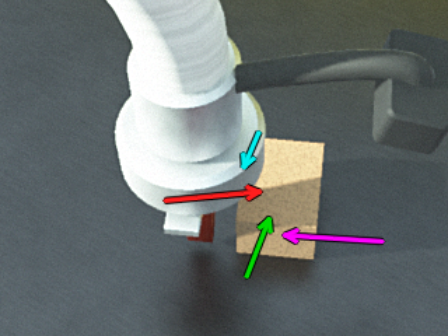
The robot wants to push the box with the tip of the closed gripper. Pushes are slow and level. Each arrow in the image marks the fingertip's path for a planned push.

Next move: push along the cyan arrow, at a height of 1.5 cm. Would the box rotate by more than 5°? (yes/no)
yes
